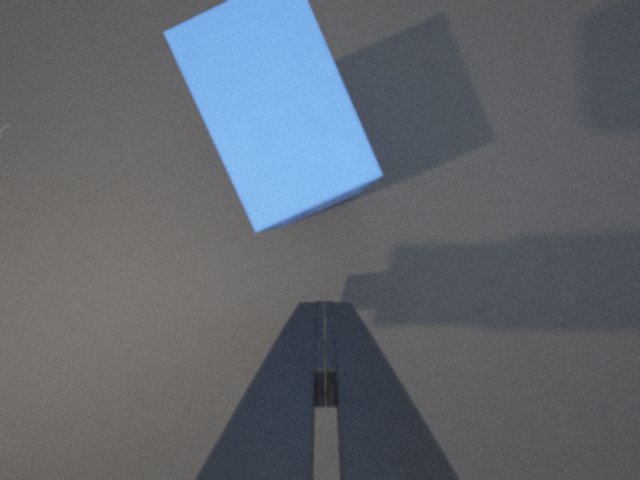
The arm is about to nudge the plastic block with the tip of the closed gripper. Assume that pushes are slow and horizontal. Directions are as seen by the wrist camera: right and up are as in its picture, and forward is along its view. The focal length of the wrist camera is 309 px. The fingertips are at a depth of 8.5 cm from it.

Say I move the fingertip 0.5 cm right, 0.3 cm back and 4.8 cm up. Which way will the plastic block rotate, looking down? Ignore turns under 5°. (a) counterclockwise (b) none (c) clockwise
a

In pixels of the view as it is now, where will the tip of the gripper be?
(345, 136)

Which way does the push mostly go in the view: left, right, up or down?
up

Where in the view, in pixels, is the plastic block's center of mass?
(287, 134)

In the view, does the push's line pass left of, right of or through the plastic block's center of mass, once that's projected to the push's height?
Right of it

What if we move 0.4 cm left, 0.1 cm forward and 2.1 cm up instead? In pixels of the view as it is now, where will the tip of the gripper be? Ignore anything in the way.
(310, 241)

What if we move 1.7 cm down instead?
(324, 377)

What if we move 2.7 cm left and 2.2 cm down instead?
(227, 397)

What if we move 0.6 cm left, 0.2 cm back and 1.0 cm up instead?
(304, 281)
